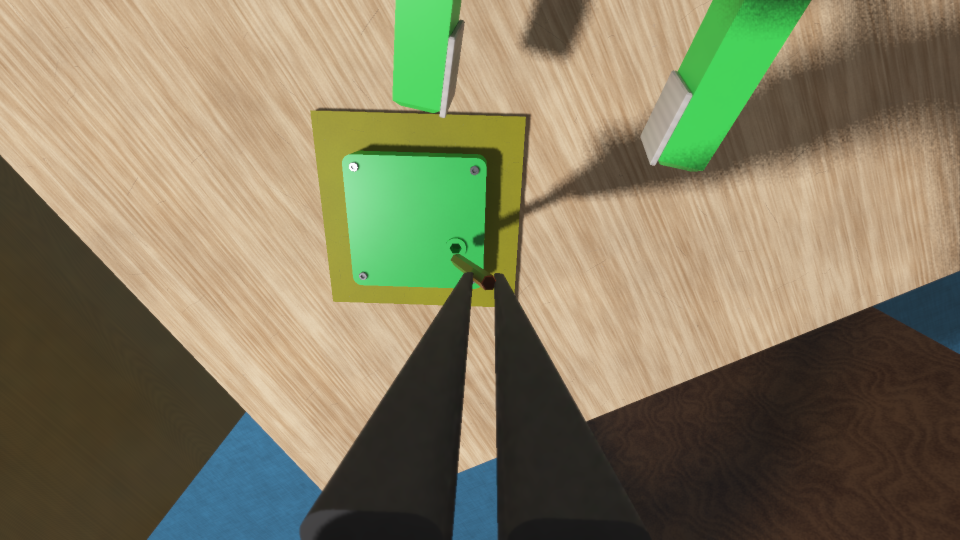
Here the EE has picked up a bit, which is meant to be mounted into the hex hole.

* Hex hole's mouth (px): (455, 248)
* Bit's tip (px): (456, 259)
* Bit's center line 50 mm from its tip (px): (487, 282)
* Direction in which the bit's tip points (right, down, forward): [-0.27, -0.18, 0.95]
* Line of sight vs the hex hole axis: 20.0°
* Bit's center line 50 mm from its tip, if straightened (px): (446, 310)
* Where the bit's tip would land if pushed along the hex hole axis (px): (458, 248)
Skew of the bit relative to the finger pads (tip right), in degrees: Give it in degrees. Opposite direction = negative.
-16.5
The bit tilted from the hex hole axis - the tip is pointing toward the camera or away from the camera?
Away
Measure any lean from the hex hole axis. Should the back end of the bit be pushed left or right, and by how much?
Left, 13.9°
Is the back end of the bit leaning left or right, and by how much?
Right, 13.9°
